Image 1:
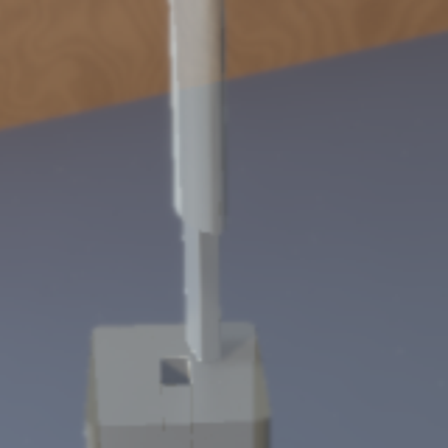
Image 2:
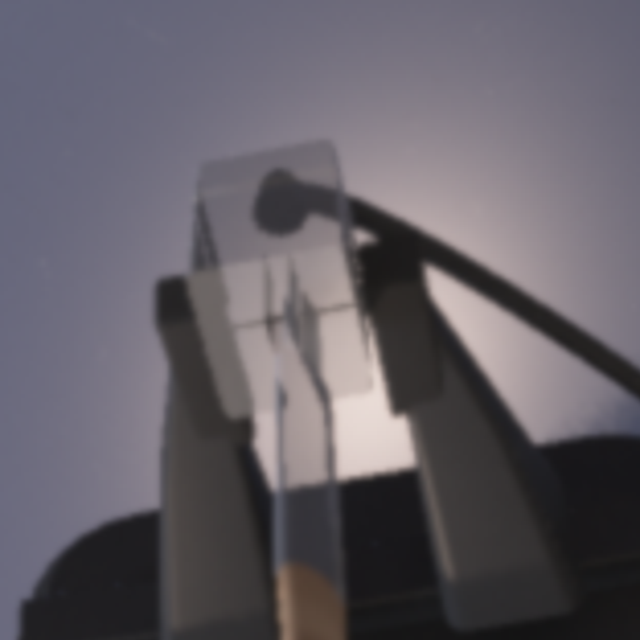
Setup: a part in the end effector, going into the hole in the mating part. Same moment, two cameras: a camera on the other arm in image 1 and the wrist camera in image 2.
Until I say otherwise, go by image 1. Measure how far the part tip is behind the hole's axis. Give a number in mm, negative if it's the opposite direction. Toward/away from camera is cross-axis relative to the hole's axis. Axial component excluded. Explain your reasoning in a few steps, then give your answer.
Image 1: tip at [203, 351], hole at [175, 370]
Image 2: tip at [301, 305], hole at [281, 334]
Let g be the gap along the axis, d the offset away from image 1's camera, and s the offset to the right in image 1
s ≈ 2.5 mm
In image 1 it looks 1.6 mm out along the axis: 0.87 g + 0.5 d - 0.01 s = 1.6
In image 2 it looks -2.7 mm out along the axis: 0.54 g - 0.83 d - 0.15 s = -2.7
Solving: g = 0.2 mm, d = 2.9 mm
Answer: 2.9
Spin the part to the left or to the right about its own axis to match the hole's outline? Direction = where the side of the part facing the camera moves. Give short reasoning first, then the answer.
Across its tip, its midline runs from [193, 353] to [214, 349]
Matched to the hole, that would run from [192, 351] to [214, 350]
So it's rolled about 16° to the right
Answer: left
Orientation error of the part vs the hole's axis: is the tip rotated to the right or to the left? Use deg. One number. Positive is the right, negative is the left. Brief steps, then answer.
Tip at [203, 351]
20 mm back along its center line: [199, 136]
If it were straight, that would be at [199, 135]
The difference has a component of 0.2 px to the left
At about 12.29 px/mm, that's 0.2 / 12.29 = 0.0 mm
Its back end leans asin(0.0 / 20) = 0° that way
Answer: 0
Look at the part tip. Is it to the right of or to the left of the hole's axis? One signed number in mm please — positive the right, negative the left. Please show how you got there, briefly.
Tip at [203, 351], hole at [175, 370]
Gap along the axis ≈ 0.2 mm
Pushed straight in, it lands at [203, 352]
Its miss has a component of 28.5 px to the right
Scale that way ≈ 11.57 px/mm
Offset = 28.5 / 11.57 = 2.5 mm
Answer: 2.5
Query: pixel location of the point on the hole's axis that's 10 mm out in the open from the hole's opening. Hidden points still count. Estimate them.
[172, 265]
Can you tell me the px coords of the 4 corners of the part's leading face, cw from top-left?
[185, 342], [206, 338], [222, 360], [200, 364]
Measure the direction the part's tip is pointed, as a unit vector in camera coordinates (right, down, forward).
[0.02, 0.96, 0.27]
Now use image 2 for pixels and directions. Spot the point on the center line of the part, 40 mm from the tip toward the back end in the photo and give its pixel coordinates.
[311, 590]
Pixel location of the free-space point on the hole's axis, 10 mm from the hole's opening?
[282, 395]
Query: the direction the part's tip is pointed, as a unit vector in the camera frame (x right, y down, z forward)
[-0.03, -0.49, 0.87]
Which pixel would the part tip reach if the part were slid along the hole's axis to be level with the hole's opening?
[301, 304]
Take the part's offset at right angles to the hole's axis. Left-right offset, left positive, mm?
-1.9 mm
